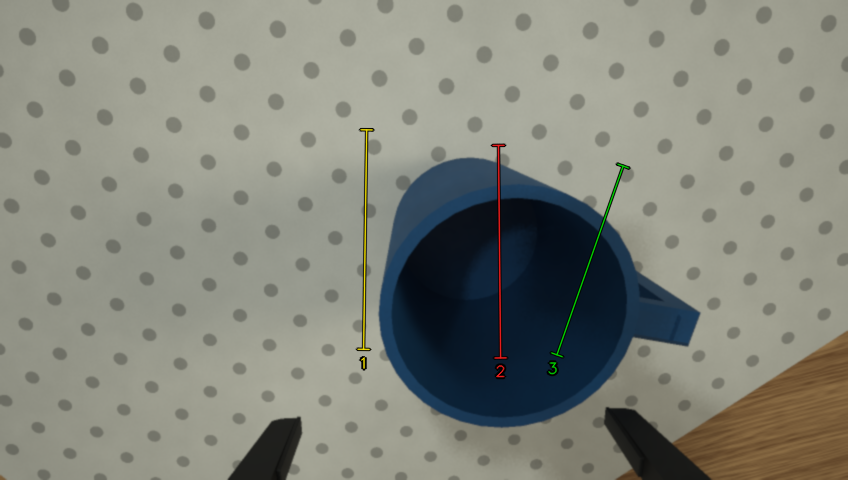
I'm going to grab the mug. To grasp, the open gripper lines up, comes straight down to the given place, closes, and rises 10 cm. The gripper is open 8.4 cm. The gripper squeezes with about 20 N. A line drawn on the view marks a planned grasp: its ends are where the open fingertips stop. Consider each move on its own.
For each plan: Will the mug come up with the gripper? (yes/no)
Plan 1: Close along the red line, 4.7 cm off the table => yes
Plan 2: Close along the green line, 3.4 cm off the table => yes
